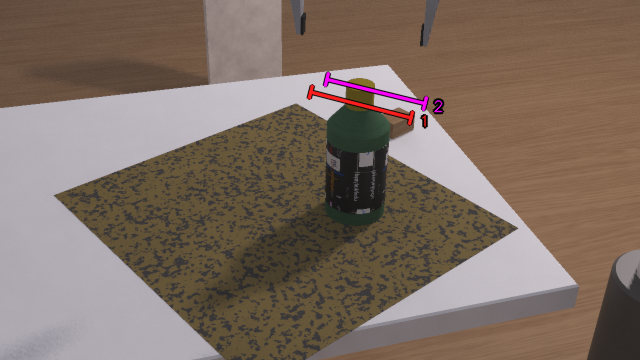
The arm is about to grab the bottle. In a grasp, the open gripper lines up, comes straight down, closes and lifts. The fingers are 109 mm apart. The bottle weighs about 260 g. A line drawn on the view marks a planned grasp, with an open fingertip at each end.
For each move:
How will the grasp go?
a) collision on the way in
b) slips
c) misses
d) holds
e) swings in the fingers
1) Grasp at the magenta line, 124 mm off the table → c
